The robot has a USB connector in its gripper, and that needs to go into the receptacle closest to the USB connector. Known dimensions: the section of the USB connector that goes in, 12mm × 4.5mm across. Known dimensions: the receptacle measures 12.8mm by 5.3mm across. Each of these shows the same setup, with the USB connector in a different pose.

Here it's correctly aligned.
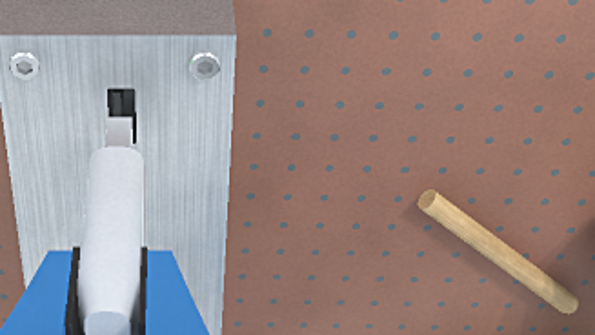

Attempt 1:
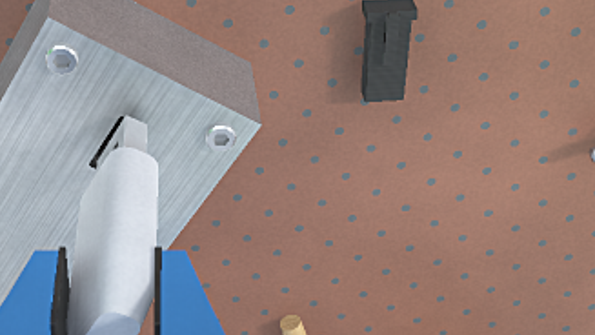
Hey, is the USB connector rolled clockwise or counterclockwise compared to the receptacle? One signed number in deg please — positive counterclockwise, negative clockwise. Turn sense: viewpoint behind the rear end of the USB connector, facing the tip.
2.3

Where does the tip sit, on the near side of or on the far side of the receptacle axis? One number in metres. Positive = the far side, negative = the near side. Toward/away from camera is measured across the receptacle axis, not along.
-0.002

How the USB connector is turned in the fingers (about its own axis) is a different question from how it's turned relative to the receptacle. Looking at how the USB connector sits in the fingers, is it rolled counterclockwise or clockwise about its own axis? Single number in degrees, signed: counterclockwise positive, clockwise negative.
-28.3
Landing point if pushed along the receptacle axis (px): [122, 136]

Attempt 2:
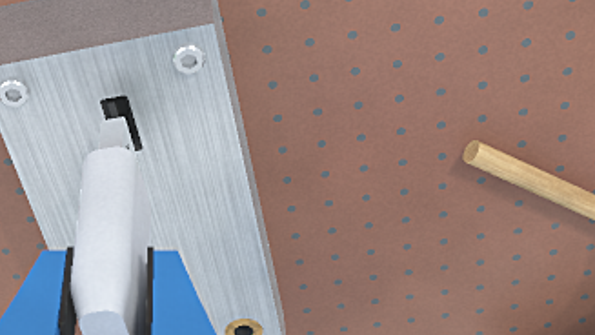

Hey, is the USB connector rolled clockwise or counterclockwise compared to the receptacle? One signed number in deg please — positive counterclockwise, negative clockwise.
0.0

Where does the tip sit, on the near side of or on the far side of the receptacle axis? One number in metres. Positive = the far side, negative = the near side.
0.000

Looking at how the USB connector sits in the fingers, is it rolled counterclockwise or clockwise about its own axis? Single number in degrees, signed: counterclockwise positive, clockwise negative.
12.6
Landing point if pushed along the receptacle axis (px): [122, 125]

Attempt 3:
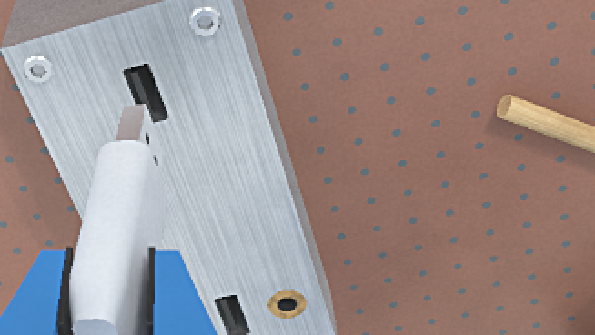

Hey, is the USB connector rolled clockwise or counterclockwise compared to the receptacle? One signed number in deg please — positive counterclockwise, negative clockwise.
-3.6

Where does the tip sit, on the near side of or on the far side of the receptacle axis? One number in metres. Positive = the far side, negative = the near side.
0.000

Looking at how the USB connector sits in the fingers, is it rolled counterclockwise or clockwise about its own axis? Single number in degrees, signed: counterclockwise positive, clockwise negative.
14.9
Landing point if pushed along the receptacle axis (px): [145, 93]

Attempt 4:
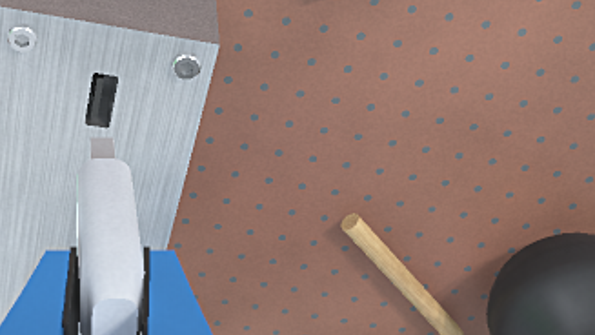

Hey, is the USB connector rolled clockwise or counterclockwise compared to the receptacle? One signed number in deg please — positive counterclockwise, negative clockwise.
6.8

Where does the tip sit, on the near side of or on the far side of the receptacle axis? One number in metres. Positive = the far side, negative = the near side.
-0.001

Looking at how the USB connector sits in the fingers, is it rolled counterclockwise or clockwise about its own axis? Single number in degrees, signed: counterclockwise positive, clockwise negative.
-3.9
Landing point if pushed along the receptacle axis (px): [106, 96]

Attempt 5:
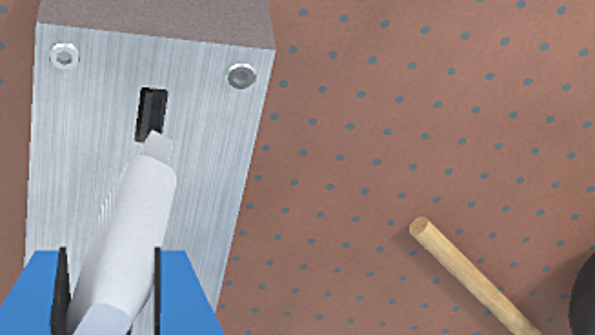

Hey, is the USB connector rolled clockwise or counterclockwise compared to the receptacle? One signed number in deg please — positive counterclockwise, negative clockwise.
-18.8

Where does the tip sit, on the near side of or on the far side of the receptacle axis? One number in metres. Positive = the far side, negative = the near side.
0.002

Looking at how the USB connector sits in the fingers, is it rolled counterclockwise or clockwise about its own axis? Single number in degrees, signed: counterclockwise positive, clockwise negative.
-26.6
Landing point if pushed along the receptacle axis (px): [149, 124]

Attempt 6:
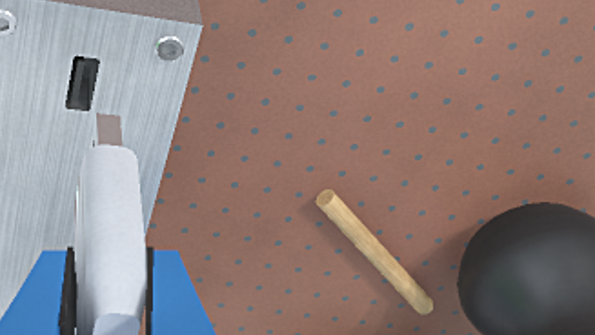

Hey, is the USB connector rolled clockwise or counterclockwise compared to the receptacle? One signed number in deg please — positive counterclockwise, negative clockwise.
0.6

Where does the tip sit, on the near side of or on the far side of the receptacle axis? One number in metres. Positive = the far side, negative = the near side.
-0.003

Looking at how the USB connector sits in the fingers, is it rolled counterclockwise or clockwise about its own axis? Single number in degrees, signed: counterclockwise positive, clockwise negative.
-11.9
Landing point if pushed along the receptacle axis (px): [100, 71]
